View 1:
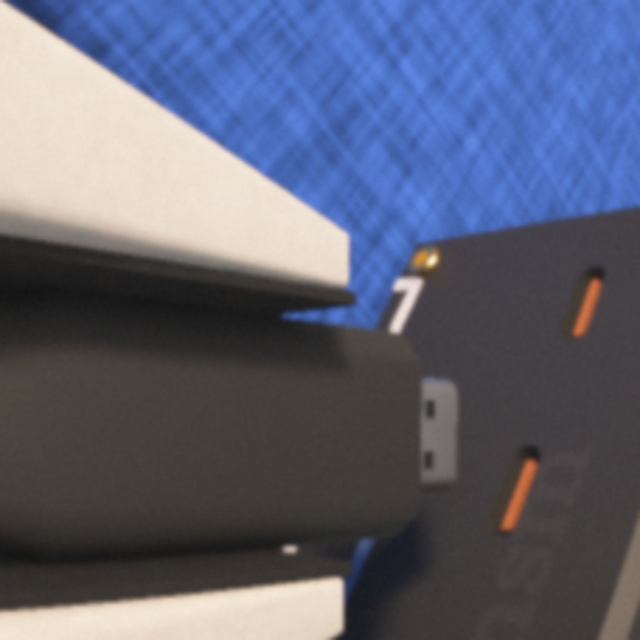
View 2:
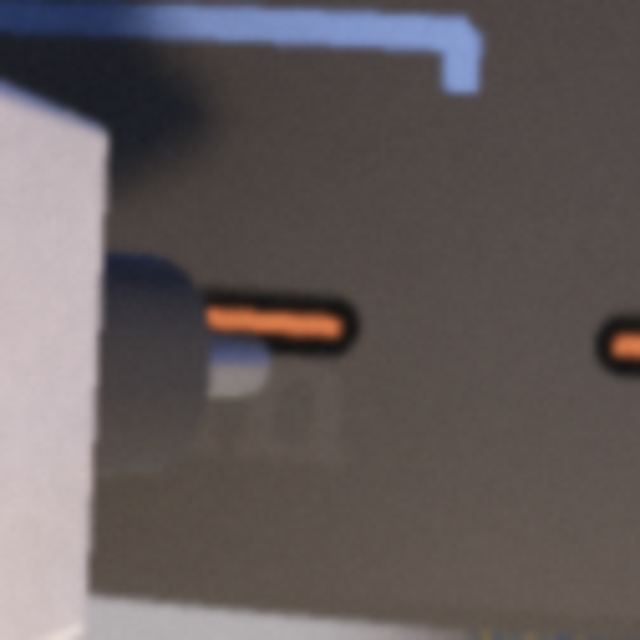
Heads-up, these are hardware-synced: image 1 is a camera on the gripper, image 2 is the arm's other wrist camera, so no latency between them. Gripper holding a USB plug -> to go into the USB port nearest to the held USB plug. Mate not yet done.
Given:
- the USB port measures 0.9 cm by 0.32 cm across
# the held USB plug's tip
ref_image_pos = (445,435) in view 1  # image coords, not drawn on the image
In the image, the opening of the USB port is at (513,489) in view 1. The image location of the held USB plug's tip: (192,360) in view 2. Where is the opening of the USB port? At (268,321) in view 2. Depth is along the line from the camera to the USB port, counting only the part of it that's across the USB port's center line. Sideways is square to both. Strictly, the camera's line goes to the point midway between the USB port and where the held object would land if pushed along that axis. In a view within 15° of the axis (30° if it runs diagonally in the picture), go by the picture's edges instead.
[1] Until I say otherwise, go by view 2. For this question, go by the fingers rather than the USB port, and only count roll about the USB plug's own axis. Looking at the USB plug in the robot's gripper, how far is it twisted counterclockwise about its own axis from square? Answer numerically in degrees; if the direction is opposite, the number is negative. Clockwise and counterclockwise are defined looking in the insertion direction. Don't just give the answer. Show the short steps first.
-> Across its tip, its midline runs from (191,390) to (194,330)
Square in the fingers, that would run from (191,390) to (194,330)
So it's rolled about 0°
Final answer: 0

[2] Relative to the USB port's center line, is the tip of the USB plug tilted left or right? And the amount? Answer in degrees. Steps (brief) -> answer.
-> Tip at (192,360)
10 mm back along its center line: (19,357)
If it were straight, that would be at (151,356)
The difference has a component of 140.3 px left
At about 27.1 px/mm, that's 140.3 / 27.1 = 5.2 mm
Its tail end leans asin(5.2 / 10) = 31° that way, so its tip points right
Final answer: right, 31 degrees

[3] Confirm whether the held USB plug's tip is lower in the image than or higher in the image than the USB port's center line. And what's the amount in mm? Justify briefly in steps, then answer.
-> Tip at (192,360), USB port at (268,321)
Gap along the axis ≈ 12.1 mm
Pushed straight in, it lands at (228,363)
Its miss has a component of 41.3 px toward the bottom of the picture
Scale that way ≈ 20.56 px/mm
Offset = 41.3 / 20.56 = 2.0 mm
Final answer: lower, 2.0 mm
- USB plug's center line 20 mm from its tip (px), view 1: (230,431)
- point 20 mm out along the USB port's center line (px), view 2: (215,302)
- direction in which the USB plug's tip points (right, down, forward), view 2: [0.70, 0.08, 0.71]
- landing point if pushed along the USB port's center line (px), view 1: (526,510)

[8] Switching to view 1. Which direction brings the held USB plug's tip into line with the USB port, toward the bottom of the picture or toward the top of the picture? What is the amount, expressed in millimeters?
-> up, 0.5 mm
